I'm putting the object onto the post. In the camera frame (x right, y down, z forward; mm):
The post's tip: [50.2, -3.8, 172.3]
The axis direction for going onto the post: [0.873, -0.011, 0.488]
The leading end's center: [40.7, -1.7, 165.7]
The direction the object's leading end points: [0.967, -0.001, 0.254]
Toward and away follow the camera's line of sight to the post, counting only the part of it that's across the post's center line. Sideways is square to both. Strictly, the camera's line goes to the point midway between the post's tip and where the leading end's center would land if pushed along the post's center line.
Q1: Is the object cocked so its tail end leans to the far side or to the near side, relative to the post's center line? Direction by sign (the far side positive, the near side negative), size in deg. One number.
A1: 14
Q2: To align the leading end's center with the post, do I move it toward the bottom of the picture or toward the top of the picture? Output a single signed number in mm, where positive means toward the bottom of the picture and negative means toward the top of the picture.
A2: -2
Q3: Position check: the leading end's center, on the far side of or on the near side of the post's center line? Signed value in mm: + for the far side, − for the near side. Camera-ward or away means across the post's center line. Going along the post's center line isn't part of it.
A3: -1
